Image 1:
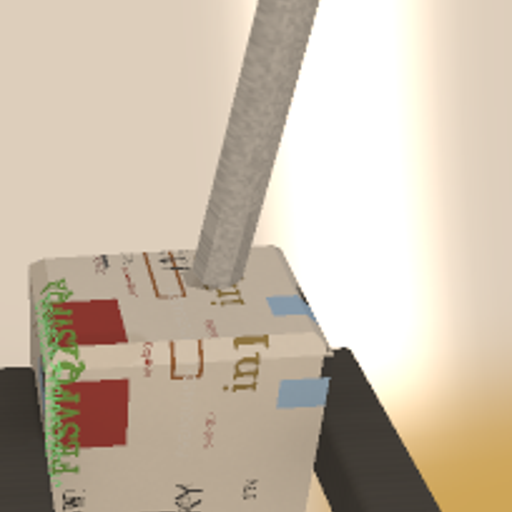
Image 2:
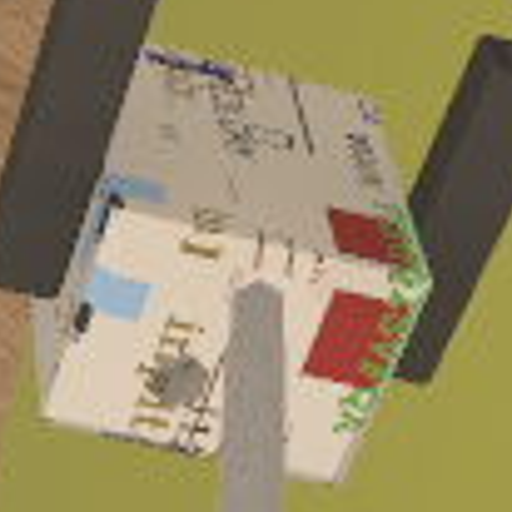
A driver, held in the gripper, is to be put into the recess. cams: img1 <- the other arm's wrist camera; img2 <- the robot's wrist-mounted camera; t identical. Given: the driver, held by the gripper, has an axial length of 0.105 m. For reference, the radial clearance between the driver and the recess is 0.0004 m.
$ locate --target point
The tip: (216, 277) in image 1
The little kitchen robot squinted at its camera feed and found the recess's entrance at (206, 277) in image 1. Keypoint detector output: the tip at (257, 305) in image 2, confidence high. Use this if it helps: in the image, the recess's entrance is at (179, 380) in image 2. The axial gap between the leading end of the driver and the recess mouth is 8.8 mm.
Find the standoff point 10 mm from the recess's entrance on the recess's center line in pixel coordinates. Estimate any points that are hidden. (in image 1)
(212, 208)

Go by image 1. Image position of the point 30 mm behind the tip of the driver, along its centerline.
(284, 17)

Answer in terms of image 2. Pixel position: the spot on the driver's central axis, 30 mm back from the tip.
(252, 455)

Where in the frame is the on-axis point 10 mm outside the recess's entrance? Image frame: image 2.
(187, 431)

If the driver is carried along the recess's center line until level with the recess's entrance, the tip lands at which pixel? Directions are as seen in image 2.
(247, 263)

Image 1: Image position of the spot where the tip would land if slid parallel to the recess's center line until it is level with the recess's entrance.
(209, 340)

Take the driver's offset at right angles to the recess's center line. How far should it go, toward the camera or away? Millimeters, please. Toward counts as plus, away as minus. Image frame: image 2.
-11 mm

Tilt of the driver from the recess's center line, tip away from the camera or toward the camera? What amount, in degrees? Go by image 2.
away, 5°

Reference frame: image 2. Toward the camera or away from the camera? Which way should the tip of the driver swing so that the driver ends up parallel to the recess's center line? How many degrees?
toward, 5°

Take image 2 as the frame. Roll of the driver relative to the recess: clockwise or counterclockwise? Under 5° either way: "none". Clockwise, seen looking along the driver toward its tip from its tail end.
counterclockwise

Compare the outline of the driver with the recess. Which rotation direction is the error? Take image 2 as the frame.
Counterclockwise

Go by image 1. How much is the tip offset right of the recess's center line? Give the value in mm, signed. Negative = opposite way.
1

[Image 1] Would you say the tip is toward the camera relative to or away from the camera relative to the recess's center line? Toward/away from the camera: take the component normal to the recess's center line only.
toward

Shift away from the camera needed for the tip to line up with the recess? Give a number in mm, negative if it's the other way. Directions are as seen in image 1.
14
